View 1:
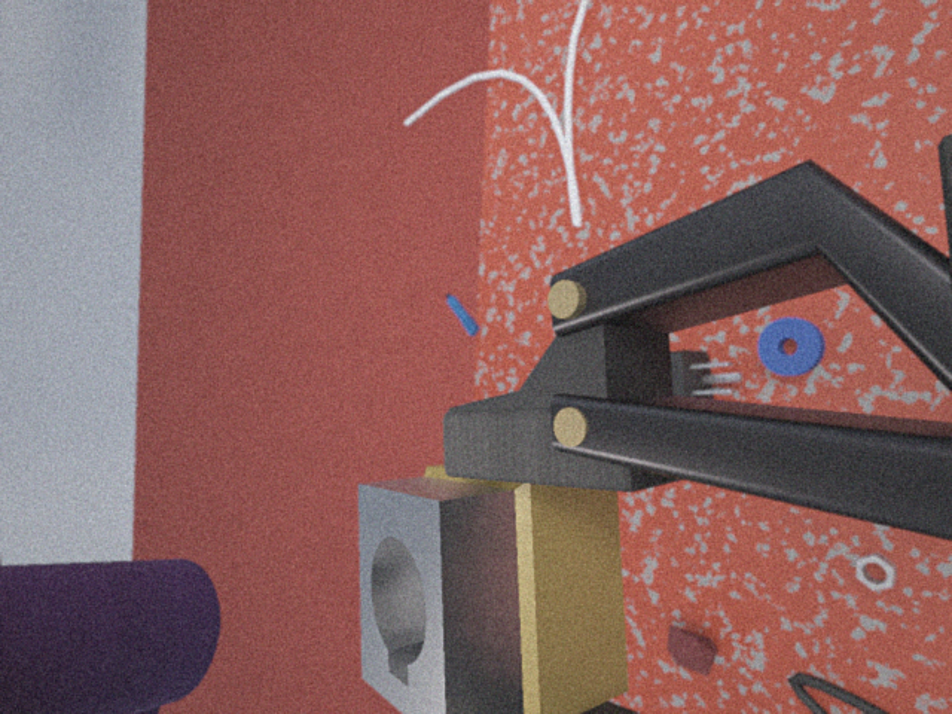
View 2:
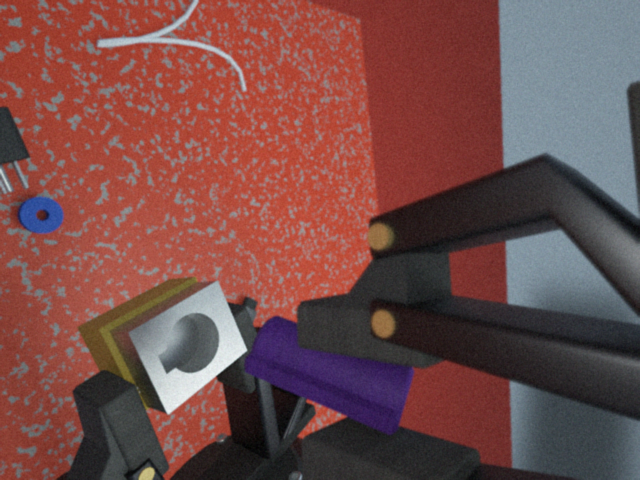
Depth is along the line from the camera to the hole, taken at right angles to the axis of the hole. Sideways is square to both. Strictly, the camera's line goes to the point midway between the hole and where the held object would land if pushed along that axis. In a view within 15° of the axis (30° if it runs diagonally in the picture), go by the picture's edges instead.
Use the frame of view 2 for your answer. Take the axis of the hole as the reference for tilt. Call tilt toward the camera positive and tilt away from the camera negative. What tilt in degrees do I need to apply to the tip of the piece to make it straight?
-28°
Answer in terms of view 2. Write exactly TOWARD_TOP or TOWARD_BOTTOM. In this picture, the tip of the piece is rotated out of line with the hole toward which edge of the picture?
TOWARD_TOP
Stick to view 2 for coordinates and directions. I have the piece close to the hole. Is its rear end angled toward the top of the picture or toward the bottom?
Bottom
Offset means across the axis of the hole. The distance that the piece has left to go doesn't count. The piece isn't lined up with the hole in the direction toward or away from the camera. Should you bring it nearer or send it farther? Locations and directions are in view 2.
Nearer
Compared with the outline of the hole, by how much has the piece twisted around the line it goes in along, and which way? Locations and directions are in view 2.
Clockwise, 9°.
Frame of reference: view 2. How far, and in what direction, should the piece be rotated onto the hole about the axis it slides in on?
9 degrees counterclockwise
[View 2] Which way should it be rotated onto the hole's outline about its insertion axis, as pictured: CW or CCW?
CCW
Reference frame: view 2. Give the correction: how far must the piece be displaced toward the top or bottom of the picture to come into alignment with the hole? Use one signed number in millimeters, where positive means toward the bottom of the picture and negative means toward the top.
+2 mm
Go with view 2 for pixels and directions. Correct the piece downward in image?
Yes
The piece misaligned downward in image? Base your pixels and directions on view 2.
No
